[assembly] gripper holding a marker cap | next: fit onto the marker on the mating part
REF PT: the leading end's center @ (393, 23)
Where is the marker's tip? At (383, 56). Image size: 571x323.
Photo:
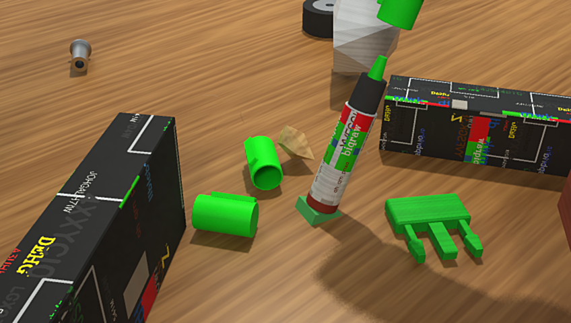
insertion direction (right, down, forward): [-0.33, 0.86, 0.38]

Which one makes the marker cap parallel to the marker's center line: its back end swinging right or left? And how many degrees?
0°
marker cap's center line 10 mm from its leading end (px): (402, 3)

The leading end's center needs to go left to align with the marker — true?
no
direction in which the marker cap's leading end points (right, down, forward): [-0.33, 0.86, 0.38]
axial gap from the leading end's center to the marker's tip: 16 mm

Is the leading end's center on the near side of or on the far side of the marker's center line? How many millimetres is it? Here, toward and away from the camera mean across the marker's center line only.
Hard to tell from this view: probably between 4 mm to the near side and 8 mm to the far side. I'd look again from closer, or from another side.
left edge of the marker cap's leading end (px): (376, 16)
